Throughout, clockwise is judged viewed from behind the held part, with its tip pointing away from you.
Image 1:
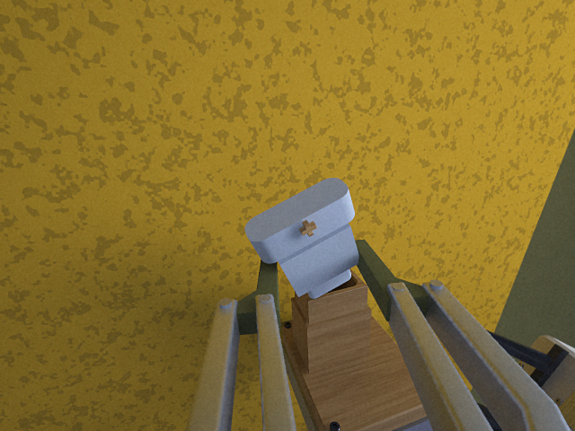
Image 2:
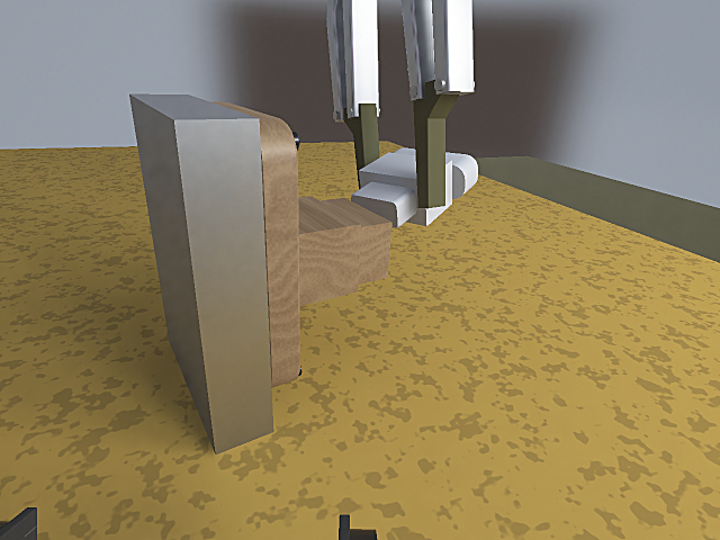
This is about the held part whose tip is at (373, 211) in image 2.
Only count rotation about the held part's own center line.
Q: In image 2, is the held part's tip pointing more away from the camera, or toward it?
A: Toward

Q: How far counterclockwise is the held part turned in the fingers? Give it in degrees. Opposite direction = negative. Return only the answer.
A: 16

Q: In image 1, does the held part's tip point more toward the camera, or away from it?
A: Away
